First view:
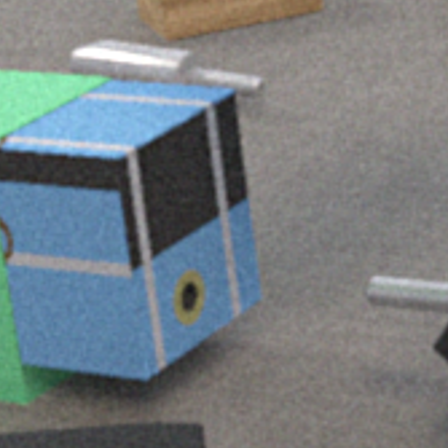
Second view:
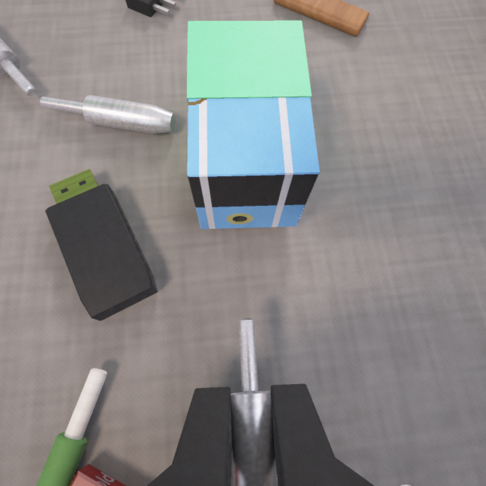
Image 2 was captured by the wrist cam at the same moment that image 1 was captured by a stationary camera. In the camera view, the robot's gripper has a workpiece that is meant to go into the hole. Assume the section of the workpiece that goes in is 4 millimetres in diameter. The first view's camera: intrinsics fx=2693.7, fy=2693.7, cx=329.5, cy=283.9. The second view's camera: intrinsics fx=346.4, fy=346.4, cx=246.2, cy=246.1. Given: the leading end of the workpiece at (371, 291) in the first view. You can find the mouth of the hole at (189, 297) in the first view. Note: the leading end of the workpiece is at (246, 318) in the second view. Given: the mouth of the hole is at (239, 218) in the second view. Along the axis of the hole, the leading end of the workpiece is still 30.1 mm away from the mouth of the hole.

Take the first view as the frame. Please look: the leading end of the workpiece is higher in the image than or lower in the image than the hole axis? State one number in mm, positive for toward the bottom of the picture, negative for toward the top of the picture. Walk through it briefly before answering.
Tip at (371, 291), hole at (189, 297)
Gap along the axis ≈ 30.1 mm
Pushed straight in, it lands at (187, 271)
Its miss has a component of 25.6 px toward the top of the picture
Scale that way ≈ 7.02 px/mm
Offset = 25.6 / 7.02 = 3.6 mm
=> -3.6

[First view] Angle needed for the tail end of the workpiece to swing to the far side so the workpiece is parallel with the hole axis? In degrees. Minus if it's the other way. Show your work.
If it were straight, the workpiece would be seen about 61° from end-on
It's seen about 61° from end-on
Its tail end leans 61 - 61 = 0°
=> 0

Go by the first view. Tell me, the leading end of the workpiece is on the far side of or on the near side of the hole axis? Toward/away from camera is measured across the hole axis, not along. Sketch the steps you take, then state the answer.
The first view: tip at (371, 291), hole at (189, 297)
The second view: tip at (246, 318), hole at (239, 218)
Let g be the gap along the axis, d the offset away from the first view's camera, and s the offset downward in the first view
s ≈ -3.6 mm
In the first view it looks 24.5 mm out along the axis: 0.84 g + 0.55 d = 24.5
In the second view it looks 0.6 mm across the axis (right is positive): 0.9 d - 0.44 s = 0.6
Solving: g = 29.9 mm, d = -1.1 mm
=> Near side
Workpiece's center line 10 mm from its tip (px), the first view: (435, 297)
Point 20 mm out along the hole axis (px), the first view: (309, 310)
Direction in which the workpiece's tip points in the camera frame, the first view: [-0.86, -0.08, 0.50]
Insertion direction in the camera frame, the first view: [-0.86, -0.09, 0.51]
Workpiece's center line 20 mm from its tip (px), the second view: (250, 401)
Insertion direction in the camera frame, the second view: [-0.04, -0.94, 0.32]
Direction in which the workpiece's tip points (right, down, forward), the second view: [-0.06, -0.94, 0.33]
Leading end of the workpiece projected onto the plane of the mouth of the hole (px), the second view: (241, 213)

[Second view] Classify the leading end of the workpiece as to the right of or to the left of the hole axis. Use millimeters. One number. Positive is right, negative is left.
+0.6
